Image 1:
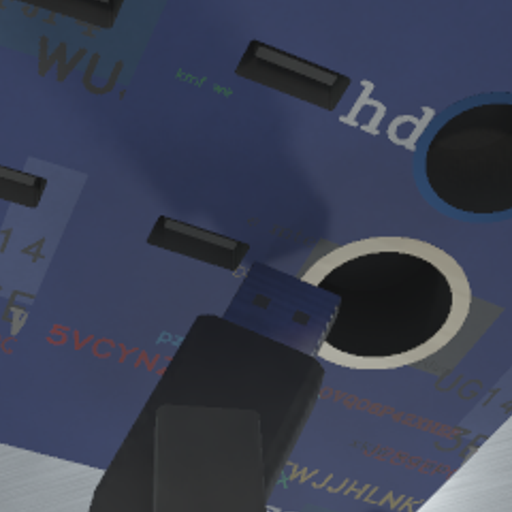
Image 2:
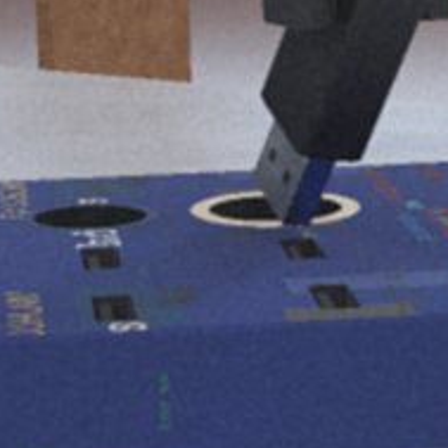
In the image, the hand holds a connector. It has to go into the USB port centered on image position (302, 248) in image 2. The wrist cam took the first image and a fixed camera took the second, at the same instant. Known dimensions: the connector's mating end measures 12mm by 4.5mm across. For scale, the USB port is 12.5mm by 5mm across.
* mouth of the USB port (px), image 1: (198,243)
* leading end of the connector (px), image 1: (296,288)
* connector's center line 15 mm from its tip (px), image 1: (248,376)
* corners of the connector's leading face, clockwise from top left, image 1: (254,259), (342,295), (336,316), (251,281)
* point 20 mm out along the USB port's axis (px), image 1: (199,356)
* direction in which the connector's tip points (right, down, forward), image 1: [0.46, -0.79, 0.41]
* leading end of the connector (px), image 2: (280,201)
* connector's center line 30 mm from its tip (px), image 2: (355,14)
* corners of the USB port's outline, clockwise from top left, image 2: (277,239), (313,237), (327,257), (290,259)
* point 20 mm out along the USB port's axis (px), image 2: (299,99)
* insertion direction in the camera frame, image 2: [0.02, 0.97, 0.25]
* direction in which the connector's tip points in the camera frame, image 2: [-0.32, 0.79, 0.52]
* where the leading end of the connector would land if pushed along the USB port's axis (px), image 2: (280,228)
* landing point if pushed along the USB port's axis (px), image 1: (294,268)
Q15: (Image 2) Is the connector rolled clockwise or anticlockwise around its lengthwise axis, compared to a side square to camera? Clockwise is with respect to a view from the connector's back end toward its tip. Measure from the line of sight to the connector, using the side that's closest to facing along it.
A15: anticlockwise
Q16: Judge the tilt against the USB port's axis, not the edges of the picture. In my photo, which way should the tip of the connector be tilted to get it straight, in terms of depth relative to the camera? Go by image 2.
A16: Toward the camera
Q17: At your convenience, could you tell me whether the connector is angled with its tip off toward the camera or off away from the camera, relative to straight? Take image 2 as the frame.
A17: Away
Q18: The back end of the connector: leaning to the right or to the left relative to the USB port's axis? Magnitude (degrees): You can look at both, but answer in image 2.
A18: right, 20°
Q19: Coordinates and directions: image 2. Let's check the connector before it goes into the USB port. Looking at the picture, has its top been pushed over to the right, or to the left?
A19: Right
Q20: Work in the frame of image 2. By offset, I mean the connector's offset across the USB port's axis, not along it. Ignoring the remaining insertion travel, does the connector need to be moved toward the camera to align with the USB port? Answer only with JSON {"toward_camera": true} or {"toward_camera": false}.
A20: {"toward_camera": true}
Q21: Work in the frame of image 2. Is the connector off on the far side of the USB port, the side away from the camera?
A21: Yes
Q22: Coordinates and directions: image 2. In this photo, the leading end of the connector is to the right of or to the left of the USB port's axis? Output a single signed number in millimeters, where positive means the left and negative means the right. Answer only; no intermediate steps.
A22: 2.9
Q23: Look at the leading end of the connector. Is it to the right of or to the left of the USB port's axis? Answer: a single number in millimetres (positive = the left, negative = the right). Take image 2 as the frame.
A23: 2.9
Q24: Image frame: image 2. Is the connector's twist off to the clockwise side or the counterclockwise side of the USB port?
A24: counterclockwise
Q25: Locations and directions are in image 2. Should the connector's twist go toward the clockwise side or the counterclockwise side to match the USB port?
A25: clockwise
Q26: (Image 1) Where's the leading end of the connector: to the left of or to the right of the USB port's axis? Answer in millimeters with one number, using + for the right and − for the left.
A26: 12.0
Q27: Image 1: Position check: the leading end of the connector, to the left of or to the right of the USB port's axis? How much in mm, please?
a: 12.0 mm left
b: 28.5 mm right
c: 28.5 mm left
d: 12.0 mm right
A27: d
